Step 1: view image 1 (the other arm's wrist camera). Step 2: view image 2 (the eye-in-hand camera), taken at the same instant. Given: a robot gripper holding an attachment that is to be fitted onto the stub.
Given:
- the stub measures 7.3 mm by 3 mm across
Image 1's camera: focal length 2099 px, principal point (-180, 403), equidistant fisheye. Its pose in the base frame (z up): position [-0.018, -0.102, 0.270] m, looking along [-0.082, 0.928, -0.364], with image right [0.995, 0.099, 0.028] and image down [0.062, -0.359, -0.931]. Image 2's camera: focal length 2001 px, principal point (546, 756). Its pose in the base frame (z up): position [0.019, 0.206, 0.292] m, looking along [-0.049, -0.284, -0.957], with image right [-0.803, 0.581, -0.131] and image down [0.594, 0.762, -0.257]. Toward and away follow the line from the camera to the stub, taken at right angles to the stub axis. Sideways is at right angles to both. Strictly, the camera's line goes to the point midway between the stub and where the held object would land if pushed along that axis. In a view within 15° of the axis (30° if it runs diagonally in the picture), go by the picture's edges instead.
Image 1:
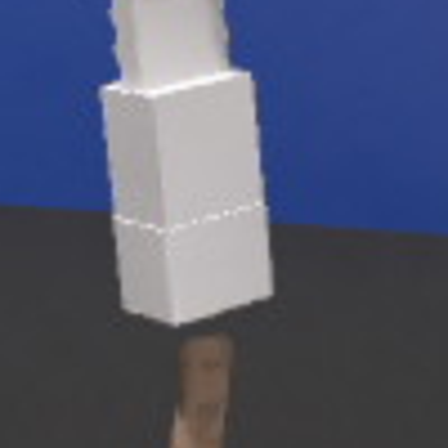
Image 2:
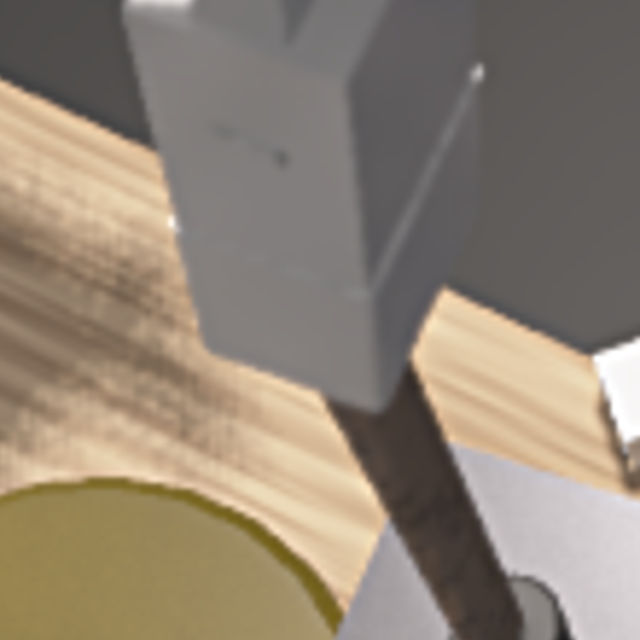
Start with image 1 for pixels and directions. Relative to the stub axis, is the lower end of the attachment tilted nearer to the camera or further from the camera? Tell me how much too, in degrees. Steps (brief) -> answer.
If it were straight, the attachment would be seen about 72° from end-on
It's seen about 73° from end-on
Its top leans 73 - 72 = 1° further from the camera, so its lower end points nearer to the camera
Answer: 1° nearer
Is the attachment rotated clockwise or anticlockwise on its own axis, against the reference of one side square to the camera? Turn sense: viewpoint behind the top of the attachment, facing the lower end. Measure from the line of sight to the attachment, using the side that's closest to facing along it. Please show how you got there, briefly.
Across its lower end, its midline runs from (147, 318) to (247, 287)
Square to the camera, that would run from (135, 308) to (261, 296)
So it's rolled about 36° anticlockwise
Answer: anticlockwise
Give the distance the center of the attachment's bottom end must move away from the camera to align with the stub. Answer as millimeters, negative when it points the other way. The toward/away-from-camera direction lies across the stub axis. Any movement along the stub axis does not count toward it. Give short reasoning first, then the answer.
Image 1: lower end at (198, 302), stub at (207, 338)
Image 2: lower end at (344, 275), stub at (351, 345)
Let g be the gap along the axis, d the offset away from image 1's camera, and s the offset to the right in image 1
s ≈ -1.5 mm
In image 1 it looks 4.3 mm out along the axis: 0.95 g + 0.32 d = 4.3
In image 2 it looks 3.7 mm out along the axis: 0.49 g - 0.87 d - 0.07 s = 3.7
Solving: g = 5.0 mm, d = -1.3 mm
Answer: +1.3
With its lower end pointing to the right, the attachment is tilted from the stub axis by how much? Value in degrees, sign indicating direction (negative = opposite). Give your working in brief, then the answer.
Lower end at (198, 302)
30 mm back along its center line: (174, 64)
If it were straight, that would be at (218, 65)
The difference has a component of 44.0 px to the left
At about 8.32 px/mm, that's 44.0 / 8.32 = 5.3 mm
Its top leans asin(5.3 / 30) = 10° that way, so its lower end points to the right
Answer: +10
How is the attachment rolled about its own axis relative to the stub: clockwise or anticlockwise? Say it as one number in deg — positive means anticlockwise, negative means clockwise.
+1
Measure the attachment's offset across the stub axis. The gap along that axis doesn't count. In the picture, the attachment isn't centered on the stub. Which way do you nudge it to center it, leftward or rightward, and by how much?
Rightward, 1.5 mm
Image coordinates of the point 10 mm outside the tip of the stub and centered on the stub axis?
(214, 262)
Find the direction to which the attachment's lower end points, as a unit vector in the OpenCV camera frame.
[0.14, 0.94, 0.32]
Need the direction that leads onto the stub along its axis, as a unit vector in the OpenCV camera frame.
[-0.03, 0.93, 0.36]
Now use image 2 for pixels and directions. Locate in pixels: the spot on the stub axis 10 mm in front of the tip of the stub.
(311, 263)
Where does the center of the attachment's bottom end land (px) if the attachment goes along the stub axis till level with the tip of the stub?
(363, 315)
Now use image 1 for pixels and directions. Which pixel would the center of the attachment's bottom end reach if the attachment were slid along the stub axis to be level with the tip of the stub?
(194, 341)
